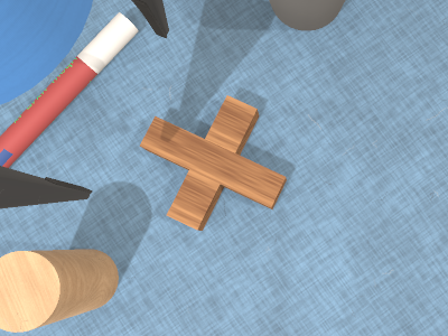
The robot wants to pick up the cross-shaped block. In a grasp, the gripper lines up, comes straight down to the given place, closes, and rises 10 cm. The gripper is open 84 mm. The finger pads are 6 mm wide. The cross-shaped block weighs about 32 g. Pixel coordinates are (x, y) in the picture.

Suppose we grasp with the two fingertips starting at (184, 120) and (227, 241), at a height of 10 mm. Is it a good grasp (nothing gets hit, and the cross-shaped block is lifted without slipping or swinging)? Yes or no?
Yes
